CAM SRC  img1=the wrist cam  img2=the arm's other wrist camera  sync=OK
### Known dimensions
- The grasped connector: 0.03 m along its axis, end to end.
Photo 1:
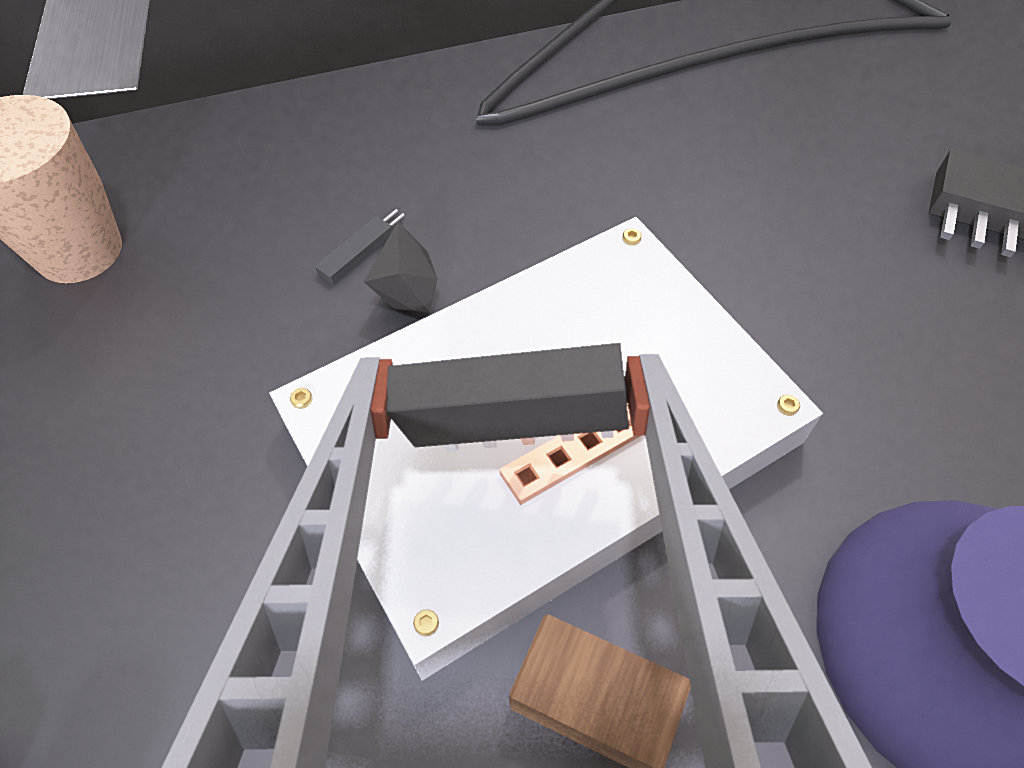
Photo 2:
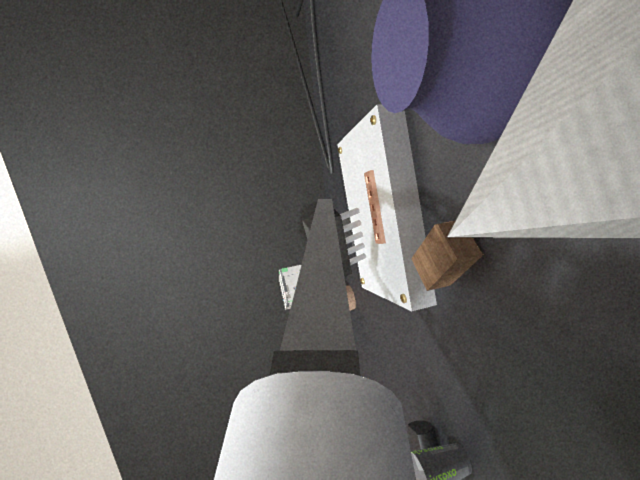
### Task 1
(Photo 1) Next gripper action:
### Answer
Swing the grasped connector's rear end 9° to the right and 8° further from the camera, pivoting on its leading end. Roll it 31° anticlockwise, as seen from its rear end. Move the grasped connector 12.7 mm to the right and 5.5 mm further from the camera. Then guide it straight in.
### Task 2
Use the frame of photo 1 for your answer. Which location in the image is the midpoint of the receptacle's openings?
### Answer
(590, 439)
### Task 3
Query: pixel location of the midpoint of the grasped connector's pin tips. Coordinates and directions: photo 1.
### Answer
(529, 439)
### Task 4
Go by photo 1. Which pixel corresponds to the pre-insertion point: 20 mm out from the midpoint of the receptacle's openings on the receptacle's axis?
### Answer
(598, 390)
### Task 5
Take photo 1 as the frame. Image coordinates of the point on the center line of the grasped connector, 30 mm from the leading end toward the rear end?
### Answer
(502, 377)
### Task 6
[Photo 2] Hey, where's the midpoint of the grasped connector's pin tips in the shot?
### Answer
(362, 233)
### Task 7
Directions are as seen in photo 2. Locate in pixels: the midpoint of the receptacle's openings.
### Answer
(372, 207)
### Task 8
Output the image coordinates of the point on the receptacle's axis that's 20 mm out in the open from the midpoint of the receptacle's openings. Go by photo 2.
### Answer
(338, 213)
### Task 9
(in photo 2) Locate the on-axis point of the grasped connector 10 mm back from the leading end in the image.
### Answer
(346, 240)
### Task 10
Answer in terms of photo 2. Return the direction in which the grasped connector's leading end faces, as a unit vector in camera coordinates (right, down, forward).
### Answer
[0.90, -0.38, 0.21]
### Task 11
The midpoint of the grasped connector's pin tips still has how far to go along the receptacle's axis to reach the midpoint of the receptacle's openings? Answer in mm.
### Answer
7.2 mm
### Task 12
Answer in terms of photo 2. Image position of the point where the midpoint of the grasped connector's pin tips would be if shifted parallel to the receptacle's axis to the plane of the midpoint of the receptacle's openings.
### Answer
(373, 231)
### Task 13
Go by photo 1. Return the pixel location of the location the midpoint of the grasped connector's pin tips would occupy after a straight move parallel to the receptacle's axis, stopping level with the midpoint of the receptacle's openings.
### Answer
(528, 455)
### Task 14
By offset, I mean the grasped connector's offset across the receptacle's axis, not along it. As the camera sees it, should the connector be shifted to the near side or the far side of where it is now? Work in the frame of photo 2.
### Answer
the near side
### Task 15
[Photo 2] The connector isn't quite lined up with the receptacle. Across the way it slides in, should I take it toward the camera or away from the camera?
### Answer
toward
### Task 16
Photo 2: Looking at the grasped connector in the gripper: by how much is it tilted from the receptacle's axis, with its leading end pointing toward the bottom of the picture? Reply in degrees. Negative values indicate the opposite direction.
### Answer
-12
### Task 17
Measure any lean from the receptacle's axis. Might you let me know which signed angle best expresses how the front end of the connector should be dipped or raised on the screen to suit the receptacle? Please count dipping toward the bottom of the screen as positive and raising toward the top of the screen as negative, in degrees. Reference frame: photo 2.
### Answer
+12°
